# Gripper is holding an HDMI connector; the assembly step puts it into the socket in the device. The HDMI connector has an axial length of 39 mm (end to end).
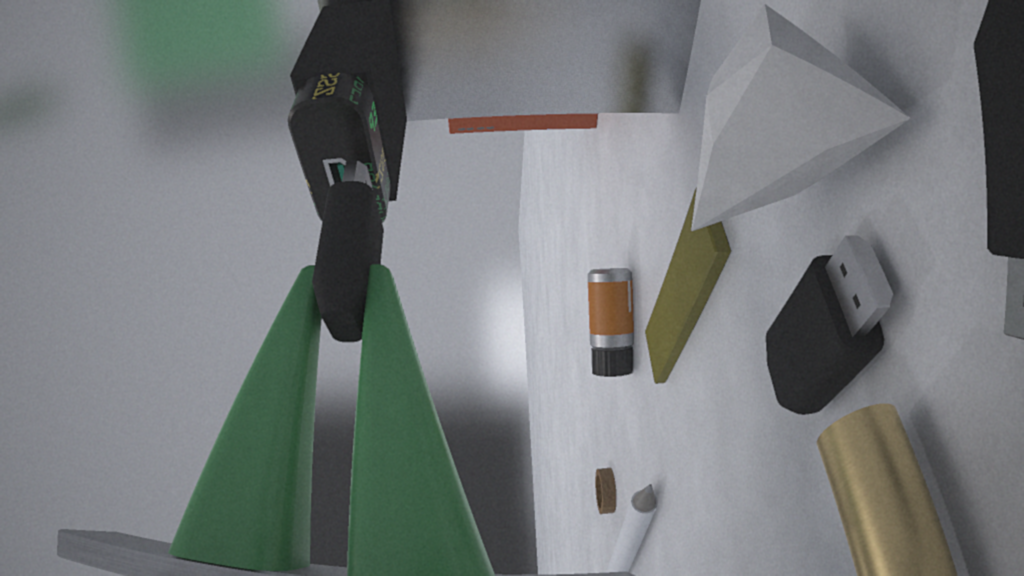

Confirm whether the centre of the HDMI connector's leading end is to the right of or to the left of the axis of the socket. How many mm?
right, 4 mm

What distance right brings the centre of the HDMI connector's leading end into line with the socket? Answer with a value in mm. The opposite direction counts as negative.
-4

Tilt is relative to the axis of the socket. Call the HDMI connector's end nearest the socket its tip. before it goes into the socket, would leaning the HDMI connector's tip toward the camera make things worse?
yes

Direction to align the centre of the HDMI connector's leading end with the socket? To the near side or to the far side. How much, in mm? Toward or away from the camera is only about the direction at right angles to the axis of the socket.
far side, 5 mm

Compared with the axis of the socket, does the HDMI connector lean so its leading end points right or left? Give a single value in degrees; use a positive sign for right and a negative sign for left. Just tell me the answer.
-2

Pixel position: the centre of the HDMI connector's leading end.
(361, 181)

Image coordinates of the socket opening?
(344, 184)

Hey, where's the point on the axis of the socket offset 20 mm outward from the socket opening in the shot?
(331, 245)

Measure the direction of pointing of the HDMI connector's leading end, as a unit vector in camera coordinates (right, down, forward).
[-0.05, -0.84, 0.54]

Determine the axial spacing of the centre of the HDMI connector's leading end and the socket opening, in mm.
3 mm

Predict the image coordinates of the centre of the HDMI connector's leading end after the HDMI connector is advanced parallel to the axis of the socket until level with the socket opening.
(363, 172)
